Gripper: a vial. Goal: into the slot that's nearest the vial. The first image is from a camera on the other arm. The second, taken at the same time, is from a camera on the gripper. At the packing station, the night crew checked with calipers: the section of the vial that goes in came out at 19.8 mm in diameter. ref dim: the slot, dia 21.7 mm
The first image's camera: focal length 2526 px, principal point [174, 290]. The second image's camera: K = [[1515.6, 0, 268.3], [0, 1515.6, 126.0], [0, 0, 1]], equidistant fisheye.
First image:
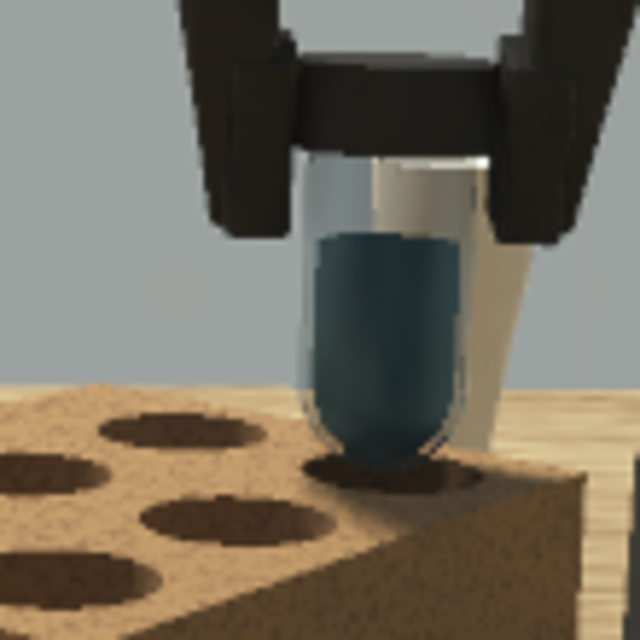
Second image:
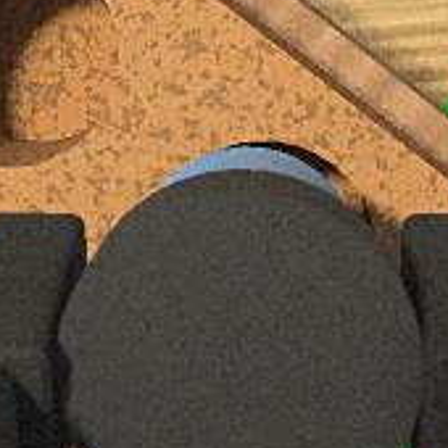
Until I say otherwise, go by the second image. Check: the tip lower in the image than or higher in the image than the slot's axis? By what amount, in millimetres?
higher, 1.6 mm
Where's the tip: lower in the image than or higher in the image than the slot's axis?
higher
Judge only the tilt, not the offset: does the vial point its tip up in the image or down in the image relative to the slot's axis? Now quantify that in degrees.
0 deg
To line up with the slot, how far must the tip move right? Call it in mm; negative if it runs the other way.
1.4
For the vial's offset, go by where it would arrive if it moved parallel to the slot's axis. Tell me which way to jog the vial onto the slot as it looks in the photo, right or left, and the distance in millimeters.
Right, 1.4 millimeters
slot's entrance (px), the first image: [392, 471]
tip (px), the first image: [379, 467]
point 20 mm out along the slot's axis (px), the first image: [399, 304]
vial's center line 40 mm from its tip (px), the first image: [393, 130]
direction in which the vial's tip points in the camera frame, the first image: [-0.03, 0.99, 0.16]
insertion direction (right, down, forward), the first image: [-0.03, 0.99, 0.16]
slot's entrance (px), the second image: [263, 253]
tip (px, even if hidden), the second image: [248, 237]
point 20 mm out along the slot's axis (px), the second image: [262, 300]
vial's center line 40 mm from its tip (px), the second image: [241, 342]
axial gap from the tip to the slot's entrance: 0.1 mm
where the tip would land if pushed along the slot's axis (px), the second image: [248, 236]
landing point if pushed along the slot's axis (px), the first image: [379, 468]
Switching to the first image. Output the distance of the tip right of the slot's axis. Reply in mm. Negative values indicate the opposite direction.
-1.5
